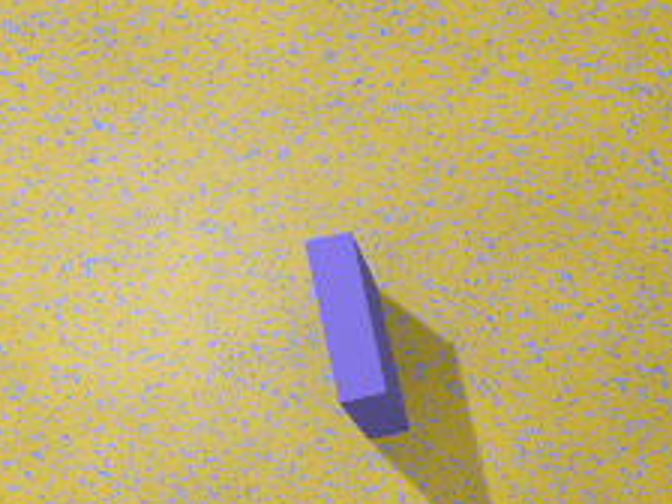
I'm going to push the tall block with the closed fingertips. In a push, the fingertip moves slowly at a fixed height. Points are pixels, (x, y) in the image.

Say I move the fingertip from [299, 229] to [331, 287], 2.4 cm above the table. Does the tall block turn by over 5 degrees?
No.
